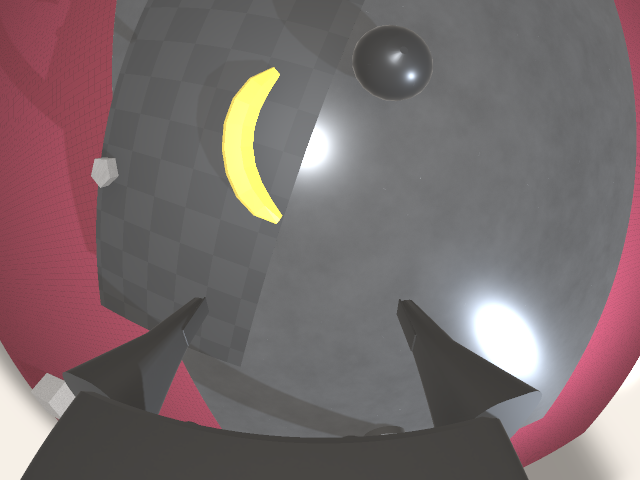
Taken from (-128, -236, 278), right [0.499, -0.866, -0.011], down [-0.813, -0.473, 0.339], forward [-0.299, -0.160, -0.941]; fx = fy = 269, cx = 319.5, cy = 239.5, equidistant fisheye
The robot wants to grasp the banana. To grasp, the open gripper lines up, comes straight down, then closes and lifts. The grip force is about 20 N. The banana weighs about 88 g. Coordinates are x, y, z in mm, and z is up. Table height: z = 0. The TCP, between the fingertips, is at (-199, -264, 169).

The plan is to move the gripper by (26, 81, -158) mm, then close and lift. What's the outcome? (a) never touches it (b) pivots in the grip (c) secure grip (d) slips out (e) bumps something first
c
